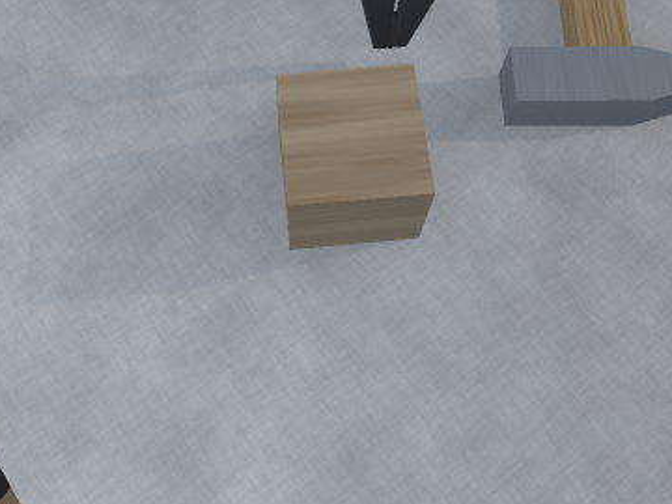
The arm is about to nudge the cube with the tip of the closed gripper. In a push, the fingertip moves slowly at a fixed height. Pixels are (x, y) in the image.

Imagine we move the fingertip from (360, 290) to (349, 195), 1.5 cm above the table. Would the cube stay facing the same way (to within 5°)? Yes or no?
Yes
